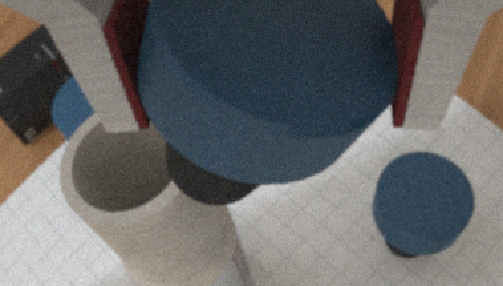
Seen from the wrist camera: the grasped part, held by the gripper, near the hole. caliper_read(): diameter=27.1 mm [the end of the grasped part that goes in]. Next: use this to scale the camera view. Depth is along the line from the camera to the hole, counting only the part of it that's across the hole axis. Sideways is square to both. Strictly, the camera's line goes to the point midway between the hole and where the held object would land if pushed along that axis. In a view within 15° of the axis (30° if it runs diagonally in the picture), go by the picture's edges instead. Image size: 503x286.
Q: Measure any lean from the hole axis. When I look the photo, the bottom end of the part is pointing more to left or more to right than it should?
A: left
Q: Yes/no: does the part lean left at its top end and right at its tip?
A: no
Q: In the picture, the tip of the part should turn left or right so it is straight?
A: right
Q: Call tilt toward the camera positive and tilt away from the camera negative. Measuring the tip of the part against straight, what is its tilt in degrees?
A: -12°
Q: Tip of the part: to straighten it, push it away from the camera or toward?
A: Toward
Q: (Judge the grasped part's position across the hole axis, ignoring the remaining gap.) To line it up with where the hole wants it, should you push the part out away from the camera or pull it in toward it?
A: Push out
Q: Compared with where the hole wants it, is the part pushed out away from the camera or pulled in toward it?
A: Pulled in
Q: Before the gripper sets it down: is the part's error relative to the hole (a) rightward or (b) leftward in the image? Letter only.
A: a
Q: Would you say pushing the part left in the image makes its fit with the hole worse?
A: No
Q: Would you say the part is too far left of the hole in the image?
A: No
